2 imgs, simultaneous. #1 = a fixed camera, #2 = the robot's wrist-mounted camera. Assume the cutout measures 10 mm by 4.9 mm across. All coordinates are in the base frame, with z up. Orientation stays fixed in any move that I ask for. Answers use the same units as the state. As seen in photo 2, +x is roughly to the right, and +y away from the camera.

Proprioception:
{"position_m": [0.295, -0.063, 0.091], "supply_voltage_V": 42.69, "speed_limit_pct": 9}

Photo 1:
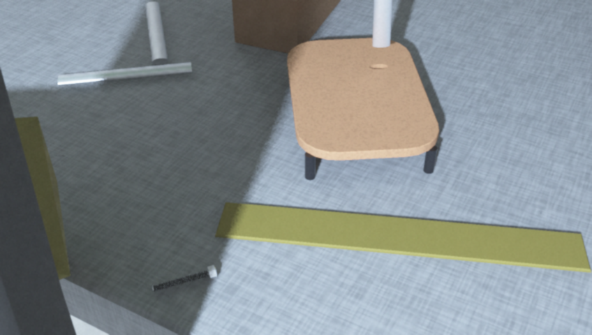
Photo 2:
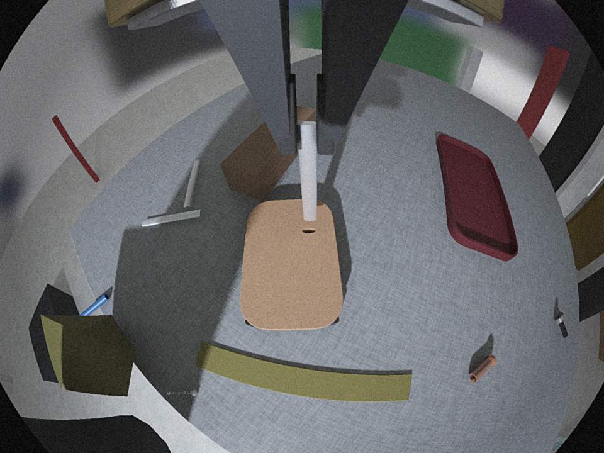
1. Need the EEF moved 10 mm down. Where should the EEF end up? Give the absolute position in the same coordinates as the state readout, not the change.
[0.295, -0.063, 0.081]
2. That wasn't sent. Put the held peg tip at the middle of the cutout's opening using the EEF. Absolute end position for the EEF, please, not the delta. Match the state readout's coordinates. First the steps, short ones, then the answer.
Now at [0.295, -0.063, 0.091]
Move by [-0.001, -0.003, -0.011]
x: 0.295 - 0.001 = 0.294
y: -0.063 - 0.003 = -0.066
z: 0.091 - 0.011 = 0.080
Answer: [0.294, -0.066, 0.080]
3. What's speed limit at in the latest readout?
9%
